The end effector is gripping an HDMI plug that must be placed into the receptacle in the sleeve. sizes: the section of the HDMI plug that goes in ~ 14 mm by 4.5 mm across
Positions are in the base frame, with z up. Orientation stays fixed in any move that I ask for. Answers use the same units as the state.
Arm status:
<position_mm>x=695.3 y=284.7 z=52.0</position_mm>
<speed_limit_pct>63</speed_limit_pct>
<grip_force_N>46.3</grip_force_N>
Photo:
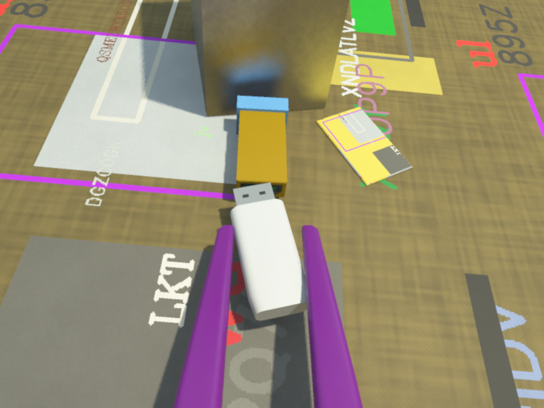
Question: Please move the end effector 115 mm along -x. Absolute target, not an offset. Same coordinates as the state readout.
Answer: x=580.3 y=284.7 z=52.0
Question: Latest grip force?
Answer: 46.3 N
